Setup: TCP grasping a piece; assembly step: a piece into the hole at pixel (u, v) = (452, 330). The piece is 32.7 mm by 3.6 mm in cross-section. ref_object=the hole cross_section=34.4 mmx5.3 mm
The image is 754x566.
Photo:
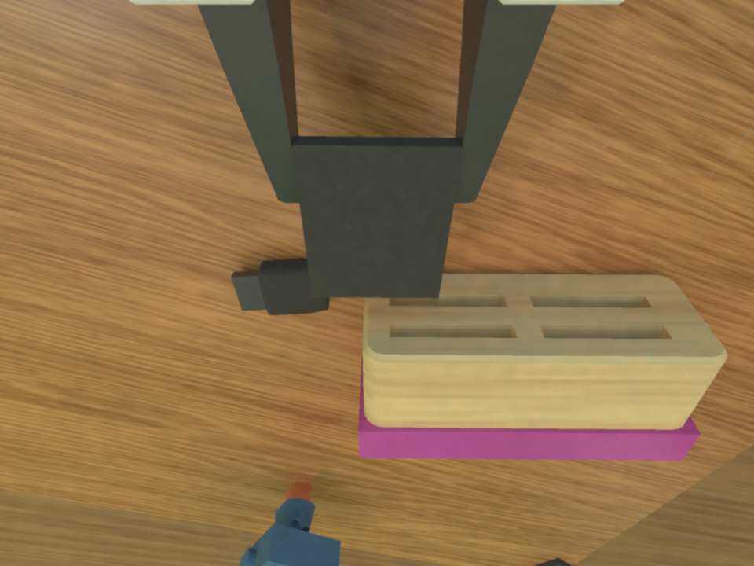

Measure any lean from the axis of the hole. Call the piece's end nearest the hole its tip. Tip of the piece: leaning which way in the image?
Left

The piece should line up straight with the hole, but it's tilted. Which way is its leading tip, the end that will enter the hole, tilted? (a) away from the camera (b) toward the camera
a

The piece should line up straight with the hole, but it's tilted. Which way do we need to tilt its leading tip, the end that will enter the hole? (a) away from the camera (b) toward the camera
b

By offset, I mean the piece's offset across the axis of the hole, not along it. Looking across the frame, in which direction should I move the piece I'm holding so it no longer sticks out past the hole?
To the right.

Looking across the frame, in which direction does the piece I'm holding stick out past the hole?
To the left.
